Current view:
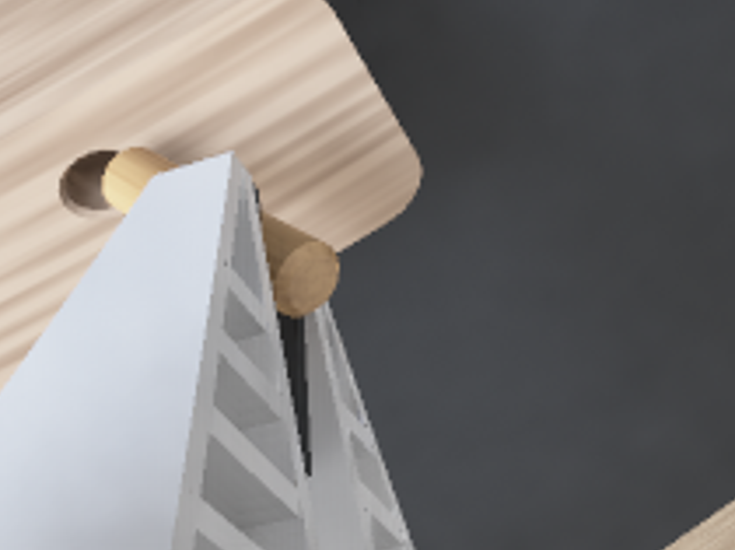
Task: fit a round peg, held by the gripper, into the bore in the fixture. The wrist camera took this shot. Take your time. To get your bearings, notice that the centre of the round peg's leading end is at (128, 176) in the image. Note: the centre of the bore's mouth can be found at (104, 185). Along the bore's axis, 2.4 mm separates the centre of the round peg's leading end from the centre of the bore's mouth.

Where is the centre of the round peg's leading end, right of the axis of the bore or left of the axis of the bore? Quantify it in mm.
Right, 2.7 mm
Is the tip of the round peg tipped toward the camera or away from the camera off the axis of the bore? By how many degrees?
Away, 10 deg
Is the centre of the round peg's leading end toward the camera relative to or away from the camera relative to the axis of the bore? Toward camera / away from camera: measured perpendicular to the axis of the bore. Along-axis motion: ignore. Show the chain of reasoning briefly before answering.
Tip at (128, 176), bore at (104, 185)
Gap along the axis ≈ 2.4 mm
Pushed straight in, it lands at (123, 162)
Its miss has a component of 16.2 px toward the camera
Scale that way ≈ 7.16 px/mm
Offset = 16.2 / 7.16 = 2.3 mm
So: Toward
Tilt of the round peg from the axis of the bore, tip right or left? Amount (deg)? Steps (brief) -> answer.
Tip at (128, 176)
20 mm back along its center line: (243, 244)
If it were straight, that would be at (173, 307)
The difference has a component of 86.5 px right
At about 11.06 px/mm, that's 86.5 / 11.06 = 7.8 mm
Its tail end leans asin(7.8 / 20) = 23° that way, so its tip points left
So: Left, 23 deg
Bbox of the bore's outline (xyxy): [65, 154, 142, 214]
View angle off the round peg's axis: 38 deg
